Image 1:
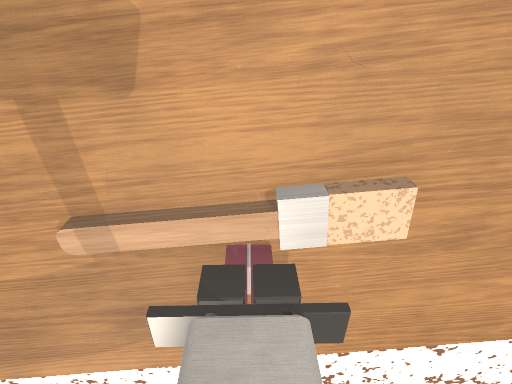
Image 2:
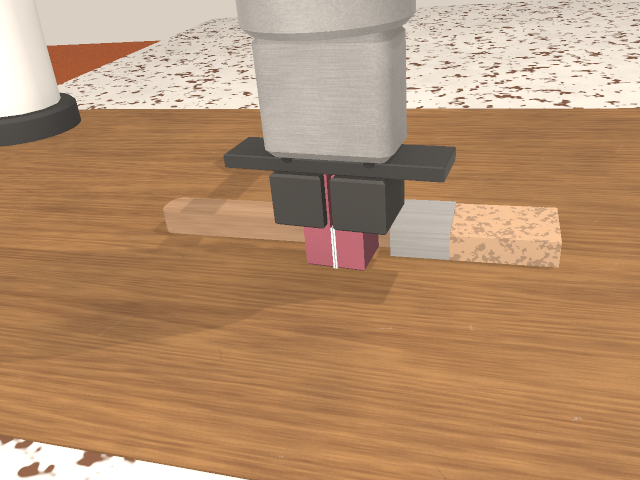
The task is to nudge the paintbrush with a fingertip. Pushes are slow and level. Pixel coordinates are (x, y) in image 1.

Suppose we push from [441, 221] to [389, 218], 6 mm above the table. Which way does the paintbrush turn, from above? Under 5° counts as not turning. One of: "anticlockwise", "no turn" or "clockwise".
no turn
